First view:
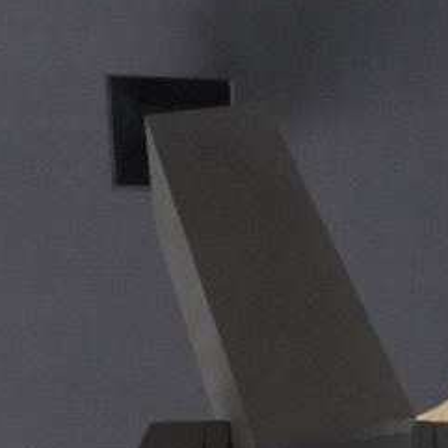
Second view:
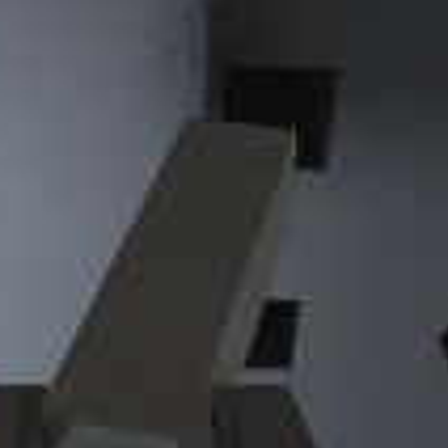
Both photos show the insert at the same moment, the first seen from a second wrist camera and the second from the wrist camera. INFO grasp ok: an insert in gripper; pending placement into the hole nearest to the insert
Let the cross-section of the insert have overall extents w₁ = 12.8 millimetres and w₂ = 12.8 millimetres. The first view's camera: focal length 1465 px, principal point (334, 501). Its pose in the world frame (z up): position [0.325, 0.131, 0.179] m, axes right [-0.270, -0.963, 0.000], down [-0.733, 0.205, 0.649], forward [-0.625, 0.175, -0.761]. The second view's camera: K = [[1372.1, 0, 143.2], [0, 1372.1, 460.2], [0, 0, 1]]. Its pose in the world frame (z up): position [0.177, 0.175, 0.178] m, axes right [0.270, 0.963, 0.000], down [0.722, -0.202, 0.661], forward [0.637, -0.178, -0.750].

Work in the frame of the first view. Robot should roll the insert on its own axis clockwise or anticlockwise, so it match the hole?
clockwise
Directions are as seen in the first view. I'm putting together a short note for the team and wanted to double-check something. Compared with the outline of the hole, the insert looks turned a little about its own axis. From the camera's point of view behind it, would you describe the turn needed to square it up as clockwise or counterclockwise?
Clockwise
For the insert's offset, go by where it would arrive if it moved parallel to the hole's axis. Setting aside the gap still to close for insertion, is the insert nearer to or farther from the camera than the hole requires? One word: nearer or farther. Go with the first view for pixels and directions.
nearer
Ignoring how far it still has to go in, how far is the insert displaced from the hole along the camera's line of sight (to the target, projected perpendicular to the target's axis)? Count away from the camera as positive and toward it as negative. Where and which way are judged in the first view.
-3 mm
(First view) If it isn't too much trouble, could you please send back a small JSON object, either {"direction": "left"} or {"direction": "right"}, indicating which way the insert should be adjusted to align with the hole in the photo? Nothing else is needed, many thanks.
{"direction": "left"}
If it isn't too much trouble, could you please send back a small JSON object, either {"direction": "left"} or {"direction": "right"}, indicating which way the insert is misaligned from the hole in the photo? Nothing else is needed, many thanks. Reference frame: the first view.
{"direction": "right"}
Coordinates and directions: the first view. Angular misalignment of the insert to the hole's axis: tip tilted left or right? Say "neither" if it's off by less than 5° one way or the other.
Left
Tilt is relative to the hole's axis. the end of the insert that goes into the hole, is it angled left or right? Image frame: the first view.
left
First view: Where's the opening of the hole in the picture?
(171, 136)
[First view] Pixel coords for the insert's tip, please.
(208, 160)
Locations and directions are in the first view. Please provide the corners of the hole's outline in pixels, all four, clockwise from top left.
(108, 78), (229, 82), (231, 190), (116, 187)
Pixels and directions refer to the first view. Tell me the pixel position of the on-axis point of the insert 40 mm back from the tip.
(292, 378)
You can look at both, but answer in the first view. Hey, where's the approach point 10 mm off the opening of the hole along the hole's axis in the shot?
(163, 179)
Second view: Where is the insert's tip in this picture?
(239, 171)
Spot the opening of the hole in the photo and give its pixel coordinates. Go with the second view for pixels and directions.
(275, 121)
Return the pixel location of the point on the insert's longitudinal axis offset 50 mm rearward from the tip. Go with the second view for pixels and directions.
(130, 435)
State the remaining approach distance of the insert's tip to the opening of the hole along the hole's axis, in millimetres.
9 mm
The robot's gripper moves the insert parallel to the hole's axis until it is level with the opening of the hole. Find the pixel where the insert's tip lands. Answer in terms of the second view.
(235, 134)
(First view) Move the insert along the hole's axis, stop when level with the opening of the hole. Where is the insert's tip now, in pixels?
(213, 122)
